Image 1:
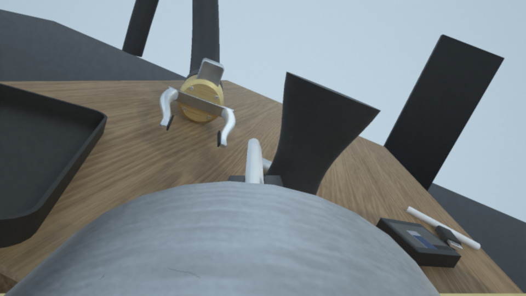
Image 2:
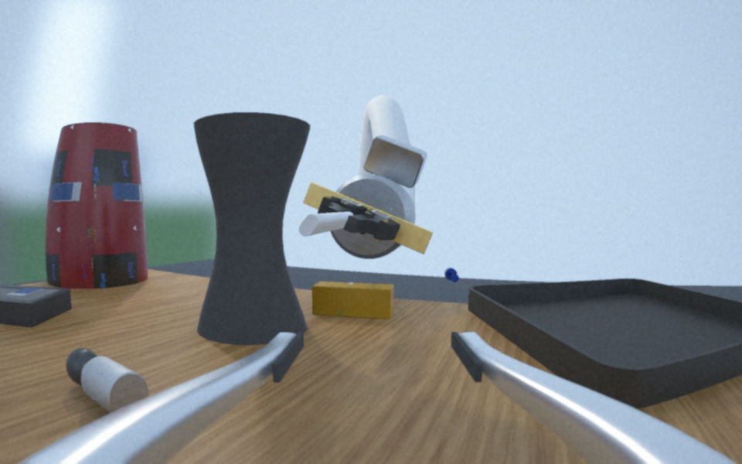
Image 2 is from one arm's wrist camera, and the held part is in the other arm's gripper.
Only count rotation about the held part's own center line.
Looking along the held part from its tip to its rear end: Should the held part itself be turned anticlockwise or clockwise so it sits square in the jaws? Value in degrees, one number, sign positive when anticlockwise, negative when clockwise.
+17.5

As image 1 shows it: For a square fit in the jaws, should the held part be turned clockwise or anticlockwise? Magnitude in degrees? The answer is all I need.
17.5 degrees clockwise

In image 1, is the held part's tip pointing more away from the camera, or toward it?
away
